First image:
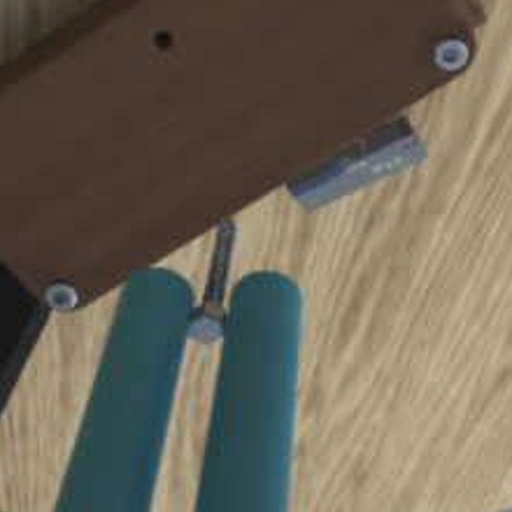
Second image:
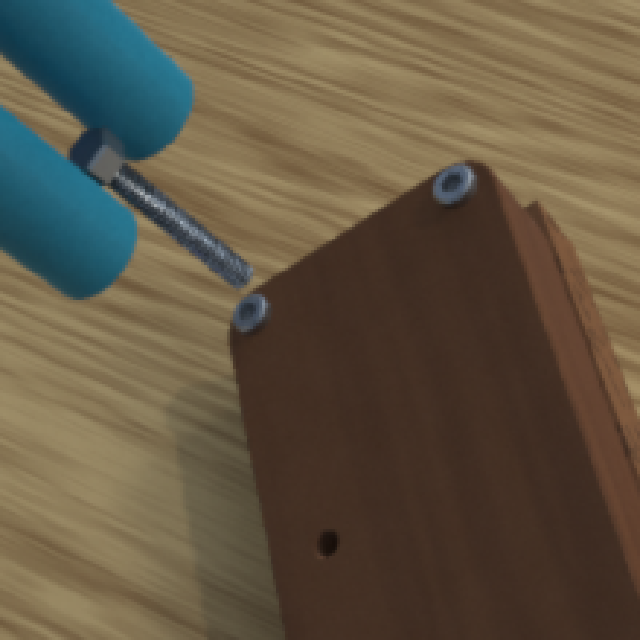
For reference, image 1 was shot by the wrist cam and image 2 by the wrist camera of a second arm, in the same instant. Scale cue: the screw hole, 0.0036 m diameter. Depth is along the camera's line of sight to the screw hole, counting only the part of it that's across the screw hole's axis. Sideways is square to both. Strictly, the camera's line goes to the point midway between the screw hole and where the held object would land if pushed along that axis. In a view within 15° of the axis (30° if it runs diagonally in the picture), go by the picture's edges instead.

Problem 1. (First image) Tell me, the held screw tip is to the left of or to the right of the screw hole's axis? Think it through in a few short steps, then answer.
Leading end at (228, 226), screw hole at (162, 40)
Gap along the axis ≈ 40.3 mm
Pushed straight in, it lands at (252, 97)
Its miss has a component of 101.4 px to the right
Scale that way ≈ 5.44 px/mm
Offset = 101.4 / 5.44 = 18.6 mm
=> right
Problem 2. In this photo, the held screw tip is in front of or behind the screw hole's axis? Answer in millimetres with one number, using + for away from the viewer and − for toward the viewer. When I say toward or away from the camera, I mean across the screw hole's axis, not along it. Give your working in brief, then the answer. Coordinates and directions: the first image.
The first image: leading end at (228, 226), screw hole at (162, 40)
The second image: leading end at (243, 277), screw hole at (326, 543)
Let g be the gap along the axis, d the offset away from the first image's camera, and s the offset to the right in the first image
s ≈ 18.6 mm
In the first image it looks 22.7 mm out along the axis: 0.46 g + 0.88 d - 0.09 s = 22.7
In the second image it looks 22.4 mm out along the axis: 0.66 g - 0.75 d + 0.02 s = 22.4
Solving: g = 40.7 mm, d = 6.4 mm
=> +6.4
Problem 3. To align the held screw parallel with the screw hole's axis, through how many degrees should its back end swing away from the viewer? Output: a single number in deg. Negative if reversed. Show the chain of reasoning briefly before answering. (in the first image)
Leading end at (228, 226)
20 mm back along its center line: (210, 313)
If it were straight, that would be at (211, 314)
The difference has a component of 0.9 px toward the viewer
At about 6.22 px/mm, that's 0.9 / 6.22 = 0.1 mm
Its back end leans asin(0.1 / 20) = 0° that way
=> 0
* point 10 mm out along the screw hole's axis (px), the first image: (153, 65)
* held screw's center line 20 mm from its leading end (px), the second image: (111, 170)
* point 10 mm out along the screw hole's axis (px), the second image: (281, 514)
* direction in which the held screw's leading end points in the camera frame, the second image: [0.54, 0.33, 0.77]
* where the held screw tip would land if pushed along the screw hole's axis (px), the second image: (434, 437)
